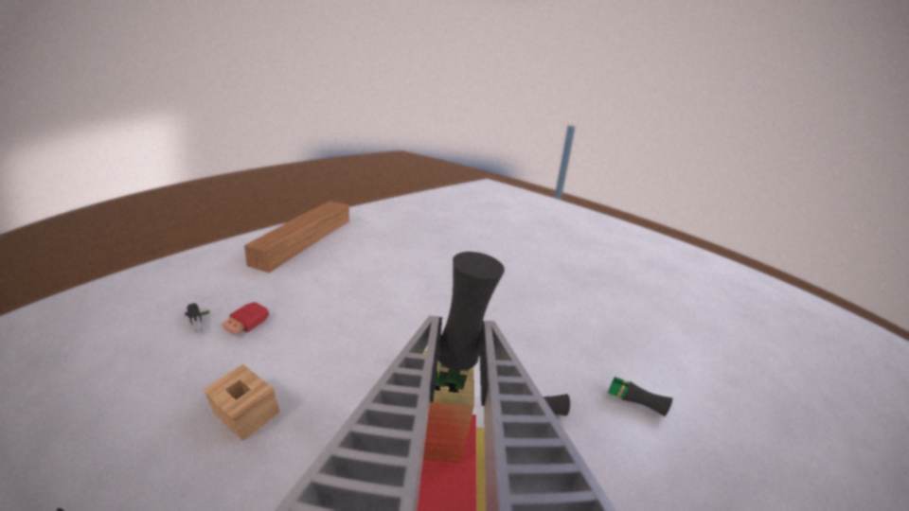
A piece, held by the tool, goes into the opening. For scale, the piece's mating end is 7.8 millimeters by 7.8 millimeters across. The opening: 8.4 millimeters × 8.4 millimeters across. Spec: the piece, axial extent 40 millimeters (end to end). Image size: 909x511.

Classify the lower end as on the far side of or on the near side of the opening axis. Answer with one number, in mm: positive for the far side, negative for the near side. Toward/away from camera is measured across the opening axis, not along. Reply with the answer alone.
-4
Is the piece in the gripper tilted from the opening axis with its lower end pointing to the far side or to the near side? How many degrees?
Far side, 3 degrees
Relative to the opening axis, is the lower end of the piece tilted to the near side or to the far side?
Far side
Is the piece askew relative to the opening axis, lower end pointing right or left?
Left
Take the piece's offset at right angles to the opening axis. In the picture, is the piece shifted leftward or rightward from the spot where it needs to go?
It's shifted rightward.
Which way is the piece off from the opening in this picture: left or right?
right
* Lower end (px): (450, 378)
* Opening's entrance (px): (445, 381)
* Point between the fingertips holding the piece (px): (460, 327)
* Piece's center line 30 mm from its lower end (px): (470, 297)
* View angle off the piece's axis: 43 degrees
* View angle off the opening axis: 46 degrees
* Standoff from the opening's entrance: 6 mm
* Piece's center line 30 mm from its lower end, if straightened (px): (463, 292)
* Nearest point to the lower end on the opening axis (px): (446, 368)
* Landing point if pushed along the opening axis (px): (448, 391)
